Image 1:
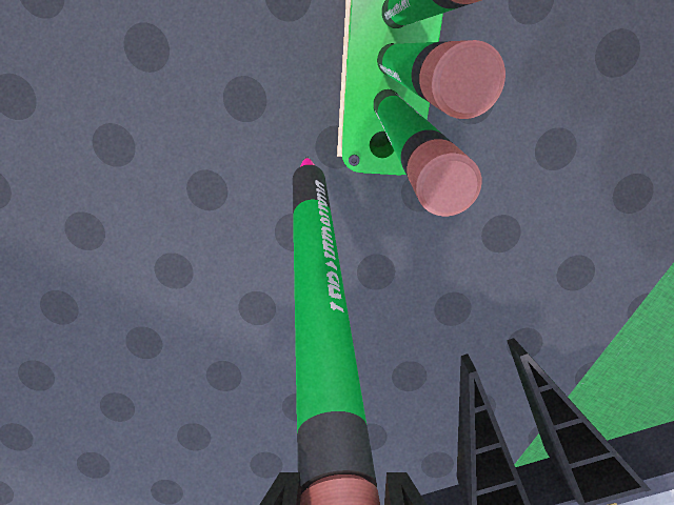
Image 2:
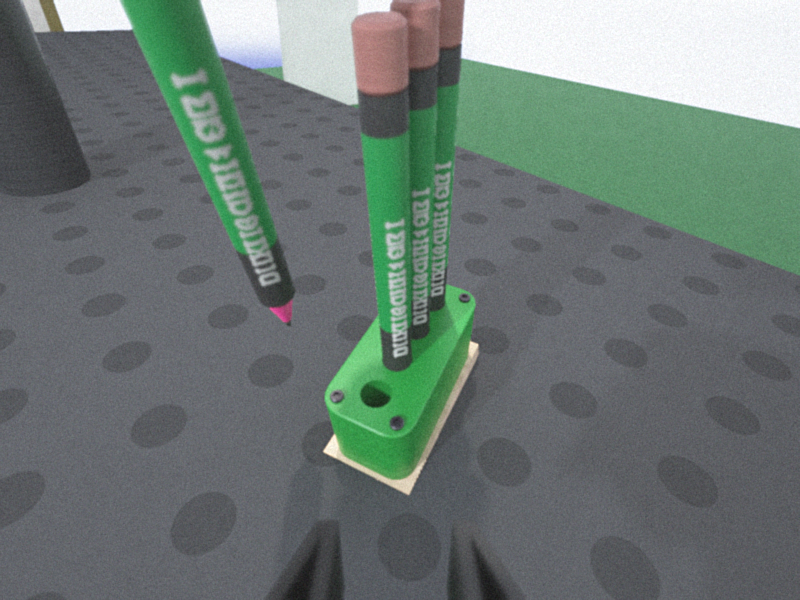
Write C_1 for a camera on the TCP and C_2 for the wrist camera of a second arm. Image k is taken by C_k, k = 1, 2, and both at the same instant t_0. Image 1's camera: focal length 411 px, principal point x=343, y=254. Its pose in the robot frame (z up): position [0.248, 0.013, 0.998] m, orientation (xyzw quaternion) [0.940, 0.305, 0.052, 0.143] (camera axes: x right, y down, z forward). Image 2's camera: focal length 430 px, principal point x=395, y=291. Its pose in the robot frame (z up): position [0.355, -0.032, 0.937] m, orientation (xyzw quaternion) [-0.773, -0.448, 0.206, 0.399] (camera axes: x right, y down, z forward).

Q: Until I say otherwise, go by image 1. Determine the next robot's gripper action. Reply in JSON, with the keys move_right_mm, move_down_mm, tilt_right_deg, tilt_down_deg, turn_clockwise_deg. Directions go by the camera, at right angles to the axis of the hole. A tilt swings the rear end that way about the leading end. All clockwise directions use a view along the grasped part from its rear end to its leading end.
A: {"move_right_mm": 30.3, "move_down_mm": 0.3, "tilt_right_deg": -6, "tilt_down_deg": -9, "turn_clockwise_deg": 0}
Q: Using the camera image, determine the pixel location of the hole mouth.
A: x=382, y=144
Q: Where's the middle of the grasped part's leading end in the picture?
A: x=306, y=157
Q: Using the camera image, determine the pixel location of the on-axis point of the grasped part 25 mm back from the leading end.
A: x=309, y=187
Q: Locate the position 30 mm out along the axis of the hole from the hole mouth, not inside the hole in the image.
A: x=389, y=162
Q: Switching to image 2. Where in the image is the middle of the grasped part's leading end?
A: x=289, y=325
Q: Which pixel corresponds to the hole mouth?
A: x=376, y=393
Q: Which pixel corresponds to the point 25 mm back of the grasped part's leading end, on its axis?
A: x=272, y=281
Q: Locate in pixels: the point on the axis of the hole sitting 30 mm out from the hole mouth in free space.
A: x=369, y=339
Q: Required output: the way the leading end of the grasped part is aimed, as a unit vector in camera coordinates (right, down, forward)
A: [-0.01, 0.57, 0.82]
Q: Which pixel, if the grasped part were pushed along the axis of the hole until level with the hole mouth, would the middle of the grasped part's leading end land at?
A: x=302, y=366
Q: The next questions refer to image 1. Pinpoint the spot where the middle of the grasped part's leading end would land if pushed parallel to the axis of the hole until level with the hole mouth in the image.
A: x=311, y=144
